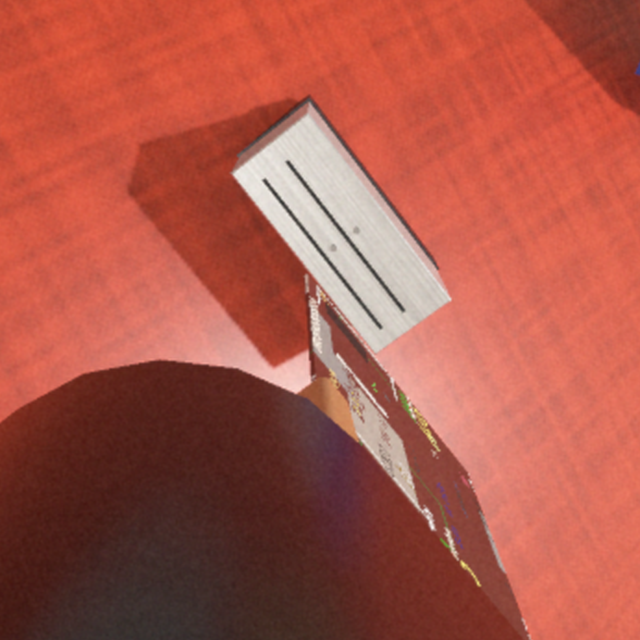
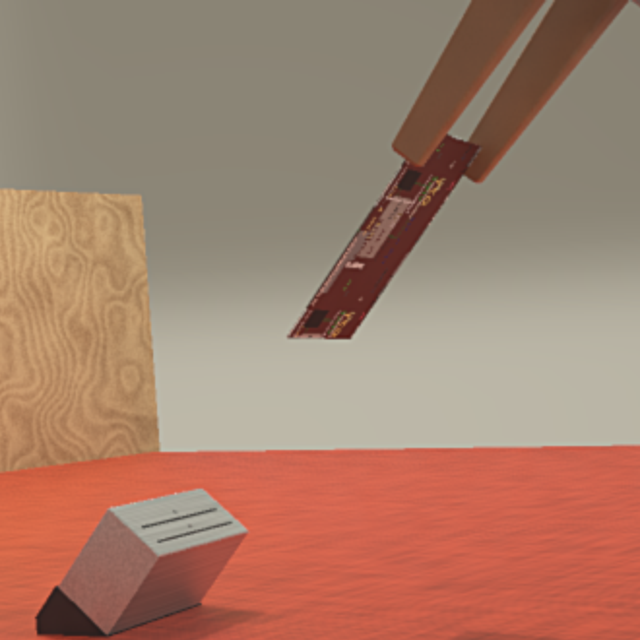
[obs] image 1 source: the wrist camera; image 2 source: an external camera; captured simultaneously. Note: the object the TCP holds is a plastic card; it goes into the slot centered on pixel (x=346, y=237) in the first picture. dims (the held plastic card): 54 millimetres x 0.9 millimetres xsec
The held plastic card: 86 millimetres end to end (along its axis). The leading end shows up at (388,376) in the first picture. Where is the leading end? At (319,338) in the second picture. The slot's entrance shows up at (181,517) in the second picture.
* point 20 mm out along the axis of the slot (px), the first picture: (349,253)
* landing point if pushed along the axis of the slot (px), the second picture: (200,516)

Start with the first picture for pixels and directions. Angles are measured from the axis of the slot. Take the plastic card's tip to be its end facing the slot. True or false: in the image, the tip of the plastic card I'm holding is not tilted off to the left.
False

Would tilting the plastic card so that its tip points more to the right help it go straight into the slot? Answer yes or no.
yes

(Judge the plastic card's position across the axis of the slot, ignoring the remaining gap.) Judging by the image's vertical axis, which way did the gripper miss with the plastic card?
Down

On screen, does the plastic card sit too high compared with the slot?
No
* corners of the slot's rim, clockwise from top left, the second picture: (142,525), (214,508), (216,510), (145,528)
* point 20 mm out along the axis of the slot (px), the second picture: (208,477)
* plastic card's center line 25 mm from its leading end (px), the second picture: (357,282)

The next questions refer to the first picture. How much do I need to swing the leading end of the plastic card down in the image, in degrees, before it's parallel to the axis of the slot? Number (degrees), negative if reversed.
1
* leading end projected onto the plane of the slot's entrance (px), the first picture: (367,274)
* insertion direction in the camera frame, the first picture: [0.03, -0.27, 0.96]
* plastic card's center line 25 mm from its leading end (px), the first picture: (401,426)
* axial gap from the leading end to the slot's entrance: 85.7 mm
